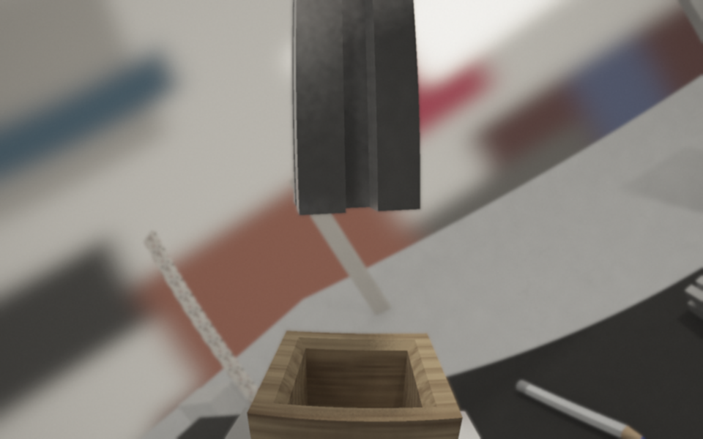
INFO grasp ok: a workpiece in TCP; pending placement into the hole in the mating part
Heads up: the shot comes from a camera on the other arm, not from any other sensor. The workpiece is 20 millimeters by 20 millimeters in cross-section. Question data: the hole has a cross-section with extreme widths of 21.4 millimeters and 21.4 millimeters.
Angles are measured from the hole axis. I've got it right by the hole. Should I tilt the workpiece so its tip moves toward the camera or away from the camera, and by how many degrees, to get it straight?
Tip toward the camera, 2.9°
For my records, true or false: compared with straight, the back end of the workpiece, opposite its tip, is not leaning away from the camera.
True
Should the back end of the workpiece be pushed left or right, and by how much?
Right, 2.0°
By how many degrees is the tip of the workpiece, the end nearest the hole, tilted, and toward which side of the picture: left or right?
2.0° to the right
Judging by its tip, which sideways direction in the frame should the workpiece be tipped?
Left
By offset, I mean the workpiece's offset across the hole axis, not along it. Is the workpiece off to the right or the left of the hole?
It's off to the left.
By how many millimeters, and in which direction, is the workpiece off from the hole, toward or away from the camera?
8.9 mm away from the camera
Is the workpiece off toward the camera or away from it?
away
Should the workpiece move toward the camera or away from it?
toward
